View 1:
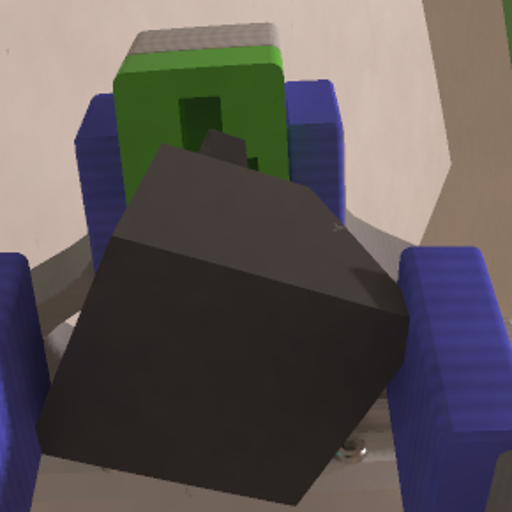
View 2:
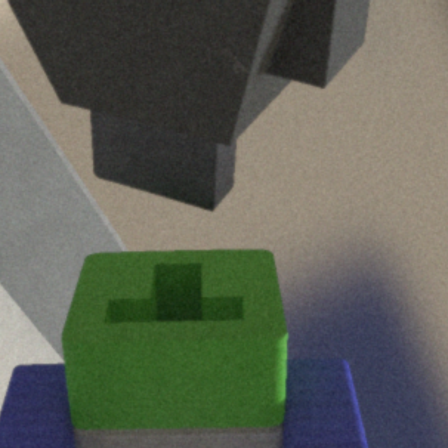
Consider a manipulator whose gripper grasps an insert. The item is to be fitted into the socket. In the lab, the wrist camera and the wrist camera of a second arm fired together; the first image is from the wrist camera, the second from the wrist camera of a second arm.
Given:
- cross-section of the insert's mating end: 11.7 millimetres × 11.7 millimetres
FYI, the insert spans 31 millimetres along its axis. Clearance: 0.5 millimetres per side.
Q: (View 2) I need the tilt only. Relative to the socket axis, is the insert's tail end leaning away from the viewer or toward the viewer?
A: Toward
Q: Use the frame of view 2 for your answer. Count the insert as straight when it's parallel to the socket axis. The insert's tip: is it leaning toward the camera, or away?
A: away
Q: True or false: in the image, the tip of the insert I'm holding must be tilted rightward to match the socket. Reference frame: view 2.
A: True
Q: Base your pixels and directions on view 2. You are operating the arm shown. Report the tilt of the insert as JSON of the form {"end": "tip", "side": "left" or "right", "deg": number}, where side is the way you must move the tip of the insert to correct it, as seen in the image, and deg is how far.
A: {"end": "tip", "side": "right", "deg": 2}
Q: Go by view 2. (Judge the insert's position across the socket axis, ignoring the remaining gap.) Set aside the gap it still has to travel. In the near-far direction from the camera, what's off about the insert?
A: It's too far from the camera.
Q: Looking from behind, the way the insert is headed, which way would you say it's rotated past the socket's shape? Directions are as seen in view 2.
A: Clockwise.
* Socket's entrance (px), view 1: (203, 148)
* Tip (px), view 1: (206, 174)
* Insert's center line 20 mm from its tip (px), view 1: (213, 304)
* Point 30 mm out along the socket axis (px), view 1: (187, 255)
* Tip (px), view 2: (183, 163)
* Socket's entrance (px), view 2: (176, 290)
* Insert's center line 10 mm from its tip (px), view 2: (185, 65)
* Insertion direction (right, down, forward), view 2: [0.02, 0.81, 0.58]
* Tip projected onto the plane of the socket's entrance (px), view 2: (187, 285)
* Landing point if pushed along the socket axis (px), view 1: (211, 138)
